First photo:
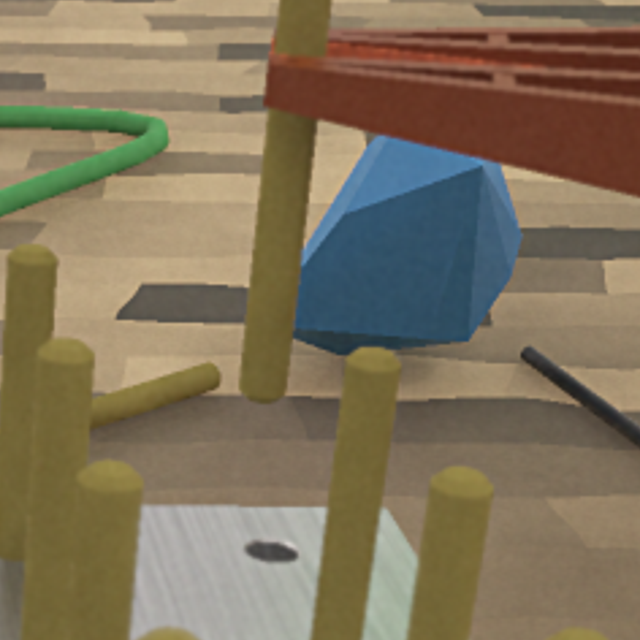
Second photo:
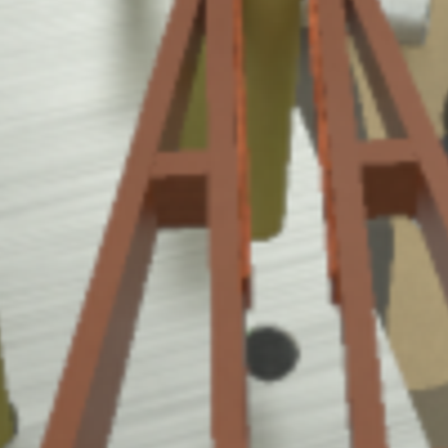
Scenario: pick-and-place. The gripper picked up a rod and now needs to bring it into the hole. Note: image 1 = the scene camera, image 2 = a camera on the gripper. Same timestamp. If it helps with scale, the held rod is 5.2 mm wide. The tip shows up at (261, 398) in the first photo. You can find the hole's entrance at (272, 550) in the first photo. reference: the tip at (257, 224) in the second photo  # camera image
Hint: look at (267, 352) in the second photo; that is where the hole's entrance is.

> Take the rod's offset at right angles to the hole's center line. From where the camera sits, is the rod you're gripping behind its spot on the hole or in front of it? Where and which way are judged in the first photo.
In front
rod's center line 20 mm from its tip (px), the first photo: (281, 217)
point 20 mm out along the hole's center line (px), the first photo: (292, 384)
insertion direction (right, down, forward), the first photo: [-0.09, 0.89, 0.45]
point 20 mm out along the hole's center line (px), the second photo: (276, 243)
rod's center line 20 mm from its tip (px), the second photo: (265, 94)
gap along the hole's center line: 18.6 mm
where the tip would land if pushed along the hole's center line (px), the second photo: (251, 325)
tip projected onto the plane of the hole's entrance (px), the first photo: (244, 553)
